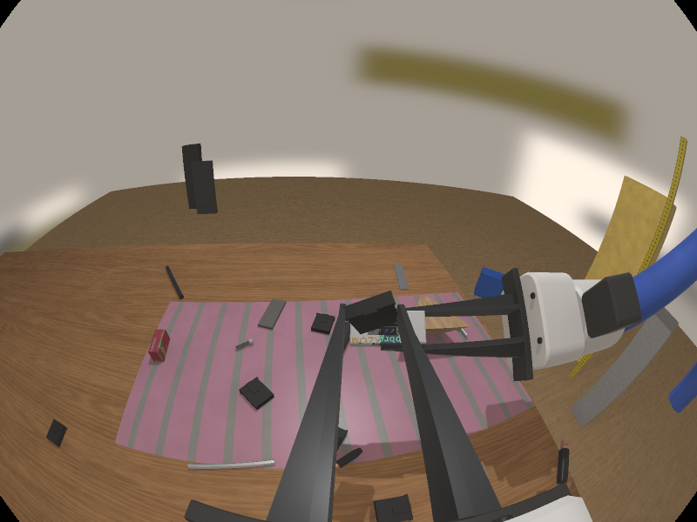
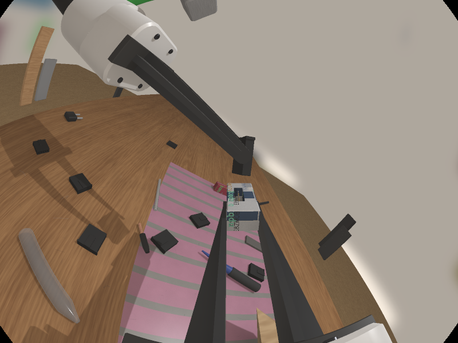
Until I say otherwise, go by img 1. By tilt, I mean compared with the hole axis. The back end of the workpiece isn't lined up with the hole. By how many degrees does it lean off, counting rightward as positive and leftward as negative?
-16°
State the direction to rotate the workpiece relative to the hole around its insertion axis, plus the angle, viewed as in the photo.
clockwise, 16°
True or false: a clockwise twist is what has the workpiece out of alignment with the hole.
False
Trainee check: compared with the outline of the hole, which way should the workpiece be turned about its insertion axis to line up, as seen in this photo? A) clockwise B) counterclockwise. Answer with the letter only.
A
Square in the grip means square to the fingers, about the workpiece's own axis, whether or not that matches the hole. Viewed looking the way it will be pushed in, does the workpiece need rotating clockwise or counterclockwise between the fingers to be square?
clockwise
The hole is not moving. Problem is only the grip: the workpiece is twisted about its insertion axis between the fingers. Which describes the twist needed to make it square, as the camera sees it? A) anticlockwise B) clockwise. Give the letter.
B
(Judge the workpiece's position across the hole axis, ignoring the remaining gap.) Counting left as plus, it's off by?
6.8 mm
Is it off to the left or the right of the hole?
left
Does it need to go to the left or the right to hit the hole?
right
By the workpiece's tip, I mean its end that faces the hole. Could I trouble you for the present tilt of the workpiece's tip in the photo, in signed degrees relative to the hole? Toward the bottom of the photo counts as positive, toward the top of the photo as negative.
+7°
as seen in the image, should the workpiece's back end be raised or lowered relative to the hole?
it should be lowered.
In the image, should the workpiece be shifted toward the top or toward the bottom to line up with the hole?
Toward the bottom
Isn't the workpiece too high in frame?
Yes
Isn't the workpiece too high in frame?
Yes
